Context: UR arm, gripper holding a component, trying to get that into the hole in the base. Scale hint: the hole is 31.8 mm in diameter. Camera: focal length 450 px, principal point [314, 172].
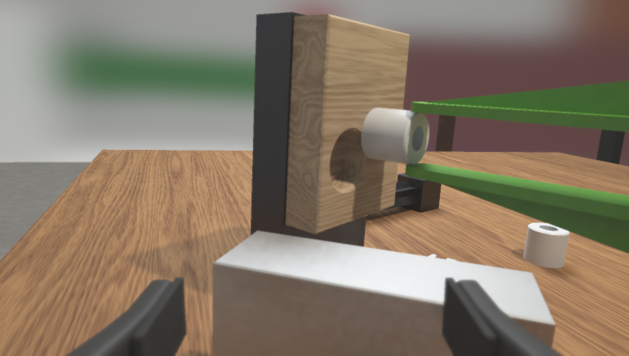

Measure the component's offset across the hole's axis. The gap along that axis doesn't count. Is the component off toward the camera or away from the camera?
away from the camera
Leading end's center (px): [375, 133]
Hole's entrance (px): [349, 160]
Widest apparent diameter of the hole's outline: 60 px
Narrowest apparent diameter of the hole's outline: 33 px
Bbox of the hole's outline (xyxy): [331, 131, 365, 190]
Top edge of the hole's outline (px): [354, 131]
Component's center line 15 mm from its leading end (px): [398, 136]
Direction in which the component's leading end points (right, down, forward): [-0.78, -0.16, 0.61]
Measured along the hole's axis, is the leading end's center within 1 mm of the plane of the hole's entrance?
Yes
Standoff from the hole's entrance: 0 mm
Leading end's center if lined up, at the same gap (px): [349, 160]
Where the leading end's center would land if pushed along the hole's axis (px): [374, 133]
